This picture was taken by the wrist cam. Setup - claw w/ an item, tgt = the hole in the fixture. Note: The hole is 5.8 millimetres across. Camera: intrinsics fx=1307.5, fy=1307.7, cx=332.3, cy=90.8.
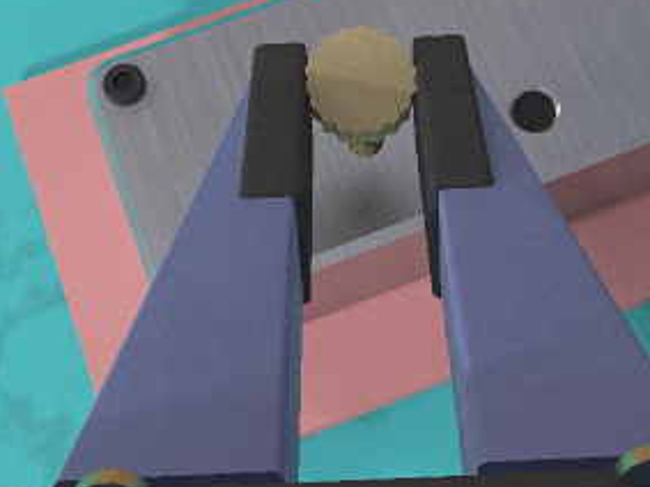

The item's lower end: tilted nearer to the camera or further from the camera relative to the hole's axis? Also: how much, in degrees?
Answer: further, 4.3 degrees
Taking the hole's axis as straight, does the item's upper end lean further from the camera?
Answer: no
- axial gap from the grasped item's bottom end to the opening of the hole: 10.2 mm
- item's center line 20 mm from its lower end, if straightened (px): (361, 78)
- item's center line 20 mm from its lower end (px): (361, 91)
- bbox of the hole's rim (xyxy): [512, 88, 556, 129]
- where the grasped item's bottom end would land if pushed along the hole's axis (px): (365, 165)
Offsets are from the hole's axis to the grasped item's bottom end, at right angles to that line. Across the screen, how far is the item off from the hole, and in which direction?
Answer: 20.9 mm to the left
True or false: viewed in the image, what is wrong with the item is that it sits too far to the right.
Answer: False
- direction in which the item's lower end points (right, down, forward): [0.04, 0.29, 0.96]
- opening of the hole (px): (534, 109)
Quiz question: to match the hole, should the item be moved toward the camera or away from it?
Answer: Away from it
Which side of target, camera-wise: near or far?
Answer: Near.
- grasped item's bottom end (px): (364, 139)
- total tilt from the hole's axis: 4.4 degrees
